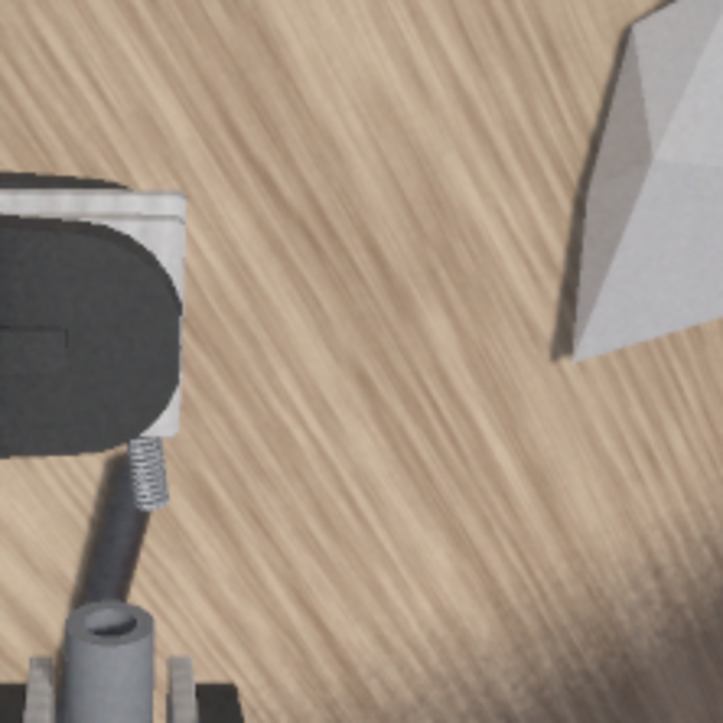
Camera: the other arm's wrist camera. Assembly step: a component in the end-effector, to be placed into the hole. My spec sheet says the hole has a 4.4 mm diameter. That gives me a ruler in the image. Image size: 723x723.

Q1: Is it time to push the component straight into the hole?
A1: No. Swing the component's tail end 7° right and 4° farther from the camera, pivoting on its tip. Shift the component 3.4 mm left and 7.8 mm closer to the camera. Then slide it straight in.

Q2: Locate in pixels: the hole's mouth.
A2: (109, 623)

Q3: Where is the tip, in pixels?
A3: (152, 502)

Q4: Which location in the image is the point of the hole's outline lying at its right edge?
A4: (137, 623)

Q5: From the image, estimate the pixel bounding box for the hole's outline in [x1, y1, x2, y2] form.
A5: [82, 609, 136, 636]

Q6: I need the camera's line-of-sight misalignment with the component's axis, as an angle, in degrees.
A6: 61

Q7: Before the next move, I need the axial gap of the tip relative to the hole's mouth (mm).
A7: 7.1

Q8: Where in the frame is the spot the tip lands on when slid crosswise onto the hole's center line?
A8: (109, 544)

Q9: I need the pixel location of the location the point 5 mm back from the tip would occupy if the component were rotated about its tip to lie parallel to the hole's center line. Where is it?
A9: (153, 445)

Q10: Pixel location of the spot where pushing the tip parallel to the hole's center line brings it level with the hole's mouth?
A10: (150, 577)
